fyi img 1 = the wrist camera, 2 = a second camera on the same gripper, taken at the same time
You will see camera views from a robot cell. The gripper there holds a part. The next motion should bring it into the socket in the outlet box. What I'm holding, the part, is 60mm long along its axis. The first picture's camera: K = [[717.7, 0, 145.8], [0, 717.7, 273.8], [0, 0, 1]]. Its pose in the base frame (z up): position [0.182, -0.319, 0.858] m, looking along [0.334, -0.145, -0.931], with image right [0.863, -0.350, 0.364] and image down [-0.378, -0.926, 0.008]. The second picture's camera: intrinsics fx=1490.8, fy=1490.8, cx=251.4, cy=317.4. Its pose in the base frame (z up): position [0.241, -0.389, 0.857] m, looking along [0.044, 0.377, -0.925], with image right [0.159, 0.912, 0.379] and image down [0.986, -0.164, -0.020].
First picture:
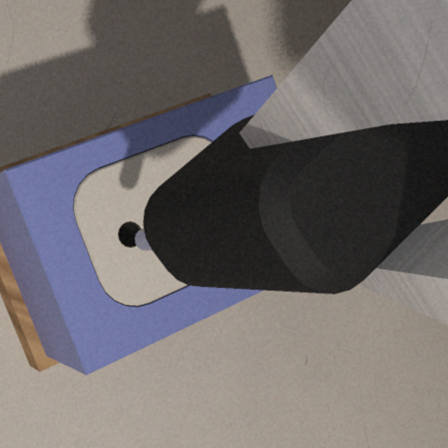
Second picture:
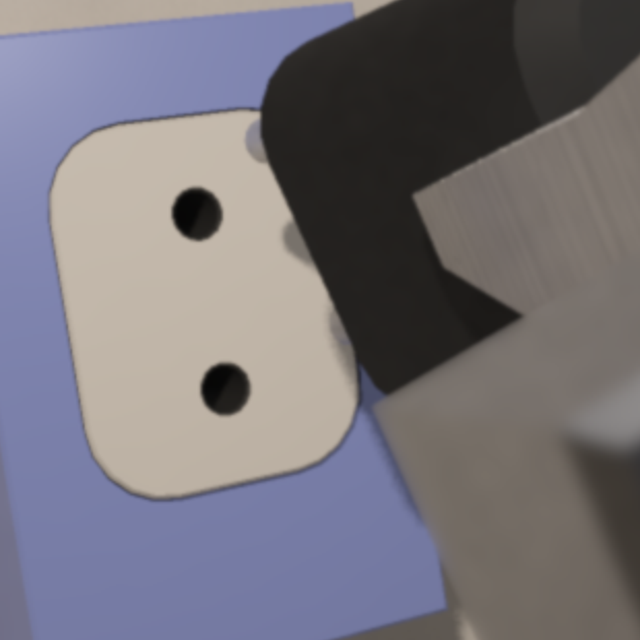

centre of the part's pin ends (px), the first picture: (179, 209)
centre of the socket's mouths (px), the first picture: (166, 219)
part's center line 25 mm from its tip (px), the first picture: (241, 198)
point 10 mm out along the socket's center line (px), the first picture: (184, 216)
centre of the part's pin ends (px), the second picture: (306, 233)
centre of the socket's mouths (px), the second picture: (211, 301)
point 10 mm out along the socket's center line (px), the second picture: (246, 298)
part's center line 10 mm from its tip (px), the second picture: (352, 224)
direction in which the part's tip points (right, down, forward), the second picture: [-0.38, 0.02, 0.93]
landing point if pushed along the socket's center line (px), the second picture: (226, 247)
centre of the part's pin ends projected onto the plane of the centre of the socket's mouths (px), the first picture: (141, 216)

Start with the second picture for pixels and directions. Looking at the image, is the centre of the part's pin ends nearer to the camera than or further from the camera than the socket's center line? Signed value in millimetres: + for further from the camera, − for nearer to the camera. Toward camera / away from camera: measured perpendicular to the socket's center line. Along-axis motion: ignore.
2.5

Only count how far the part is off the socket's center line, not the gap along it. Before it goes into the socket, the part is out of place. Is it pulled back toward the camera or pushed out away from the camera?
Pushed out

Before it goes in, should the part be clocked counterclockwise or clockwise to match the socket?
clockwise

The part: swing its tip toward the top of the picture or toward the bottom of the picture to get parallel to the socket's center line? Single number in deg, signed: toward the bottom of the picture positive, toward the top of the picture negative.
0

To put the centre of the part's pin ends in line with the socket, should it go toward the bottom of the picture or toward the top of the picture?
down

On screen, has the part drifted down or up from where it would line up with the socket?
Up
